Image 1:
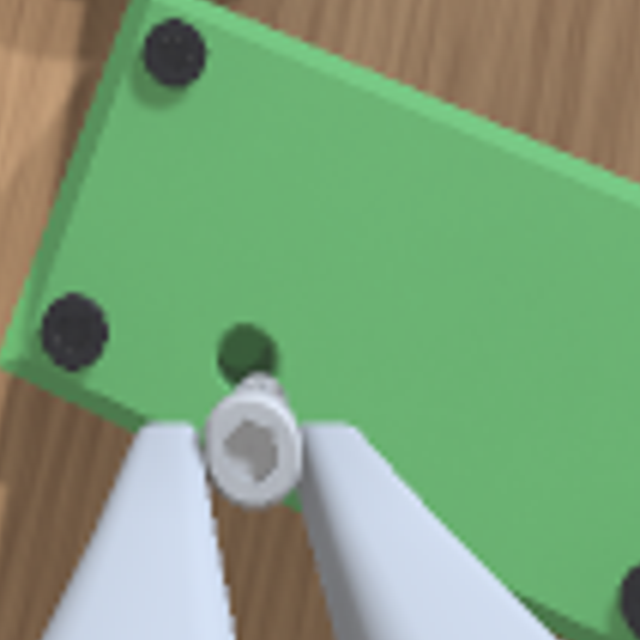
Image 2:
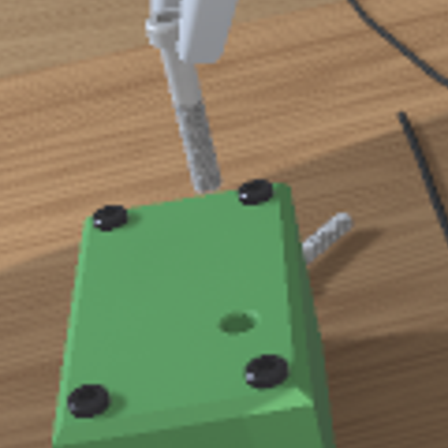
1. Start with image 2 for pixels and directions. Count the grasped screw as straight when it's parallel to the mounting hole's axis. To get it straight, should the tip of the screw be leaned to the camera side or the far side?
Lean it 5° to the camera side.
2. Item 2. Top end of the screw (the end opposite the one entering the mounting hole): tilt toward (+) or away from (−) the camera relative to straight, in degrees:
5°
